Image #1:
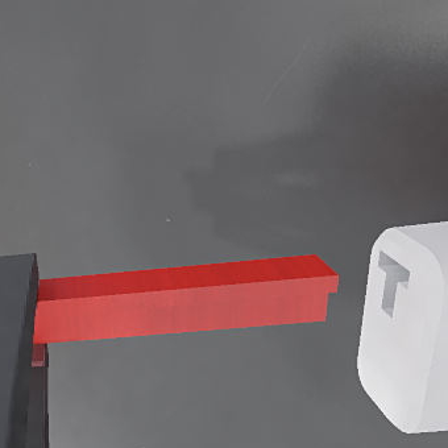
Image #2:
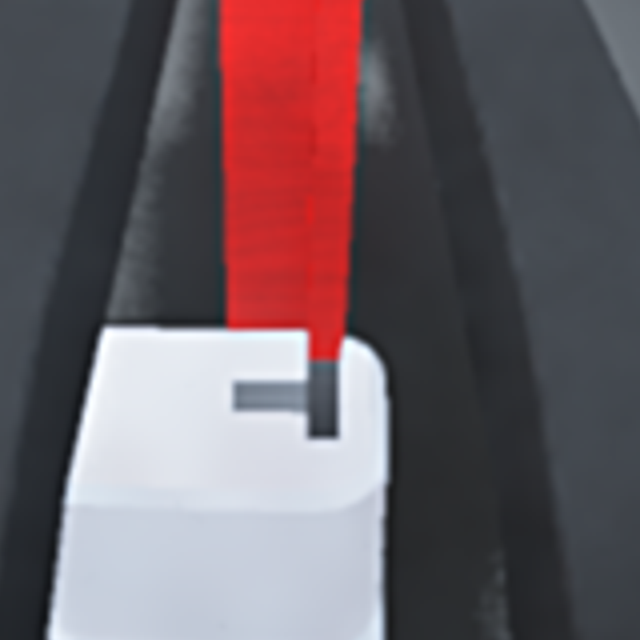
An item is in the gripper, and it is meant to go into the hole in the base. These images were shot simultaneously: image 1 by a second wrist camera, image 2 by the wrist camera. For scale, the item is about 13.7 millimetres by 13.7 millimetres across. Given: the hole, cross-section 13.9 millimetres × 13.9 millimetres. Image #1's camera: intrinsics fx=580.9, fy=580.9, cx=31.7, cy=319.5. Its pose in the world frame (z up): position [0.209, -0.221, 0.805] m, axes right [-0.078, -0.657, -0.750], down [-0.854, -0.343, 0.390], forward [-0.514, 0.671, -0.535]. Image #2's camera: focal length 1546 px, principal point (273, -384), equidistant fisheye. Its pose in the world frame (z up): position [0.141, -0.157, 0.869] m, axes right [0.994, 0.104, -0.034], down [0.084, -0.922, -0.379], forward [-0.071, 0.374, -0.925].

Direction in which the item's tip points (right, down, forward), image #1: [0.99, -0.08, -0.09]
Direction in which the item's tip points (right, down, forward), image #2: [0.00, 0.91, 0.41]
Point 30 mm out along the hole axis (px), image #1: (259, 300)
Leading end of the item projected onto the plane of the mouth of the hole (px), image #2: (286, 386)
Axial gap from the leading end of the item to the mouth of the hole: 14.5 mm
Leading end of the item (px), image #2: (285, 316)
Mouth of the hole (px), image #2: (286, 396)
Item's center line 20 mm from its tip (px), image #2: (287, 206)
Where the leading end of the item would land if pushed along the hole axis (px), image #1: (386, 284)
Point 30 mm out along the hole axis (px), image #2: (282, 242)

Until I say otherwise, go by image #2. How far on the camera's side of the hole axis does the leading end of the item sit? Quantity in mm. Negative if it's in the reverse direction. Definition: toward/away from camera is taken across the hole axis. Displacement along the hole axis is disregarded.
-1.7

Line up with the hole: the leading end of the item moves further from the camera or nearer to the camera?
Nearer
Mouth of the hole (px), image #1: (390, 287)
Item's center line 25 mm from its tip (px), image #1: (217, 299)

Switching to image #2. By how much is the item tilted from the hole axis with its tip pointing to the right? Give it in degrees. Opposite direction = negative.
-1
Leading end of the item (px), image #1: (323, 290)

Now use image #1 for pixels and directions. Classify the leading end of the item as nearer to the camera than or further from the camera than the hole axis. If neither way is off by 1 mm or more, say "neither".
Further
